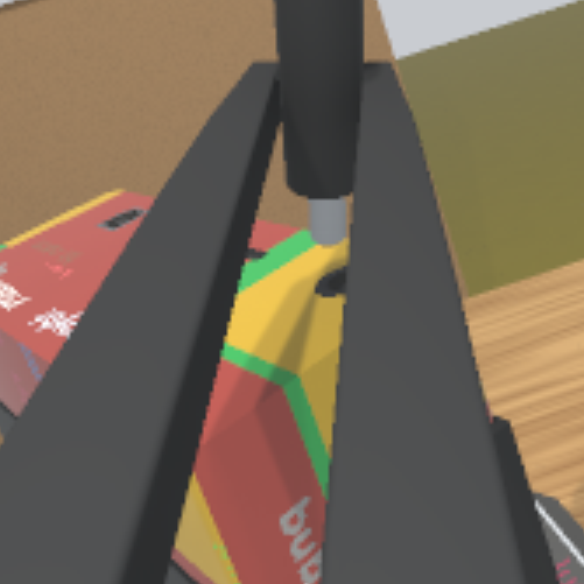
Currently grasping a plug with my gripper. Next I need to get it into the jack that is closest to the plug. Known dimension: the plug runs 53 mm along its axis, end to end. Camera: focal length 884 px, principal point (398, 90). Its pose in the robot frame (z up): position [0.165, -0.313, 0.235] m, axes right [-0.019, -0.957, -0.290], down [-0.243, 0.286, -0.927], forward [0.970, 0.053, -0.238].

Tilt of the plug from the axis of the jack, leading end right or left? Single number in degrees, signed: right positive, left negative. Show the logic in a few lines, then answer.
Leading end at (328, 239)
30 mm back along its center line: (321, 60)
If it were straight, that would be at (264, 56)
The difference has a component of 50.3 px right
At about 7.08 px/mm, that's 50.3 / 7.08 = 7.1 mm
Its upper end leans asin(7.1 / 30) = 14° that way, so its leading end points left
Final answer: -14
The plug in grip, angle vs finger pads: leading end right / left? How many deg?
0 deg
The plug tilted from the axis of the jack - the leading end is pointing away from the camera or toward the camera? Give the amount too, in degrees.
15 deg away
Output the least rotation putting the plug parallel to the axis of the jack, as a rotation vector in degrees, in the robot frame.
[-16, 12, 0]
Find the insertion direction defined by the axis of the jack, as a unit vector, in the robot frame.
[0.00, 0.00, -1.00]
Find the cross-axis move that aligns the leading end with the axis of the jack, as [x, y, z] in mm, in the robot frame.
[-2.3, -0.8, 0.0]
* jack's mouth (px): (345, 279)
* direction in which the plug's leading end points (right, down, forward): [0.00, 0.90, 0.44]
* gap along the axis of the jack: 6.2 mm
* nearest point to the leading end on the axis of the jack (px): (332, 243)
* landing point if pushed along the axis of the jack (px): (340, 274)
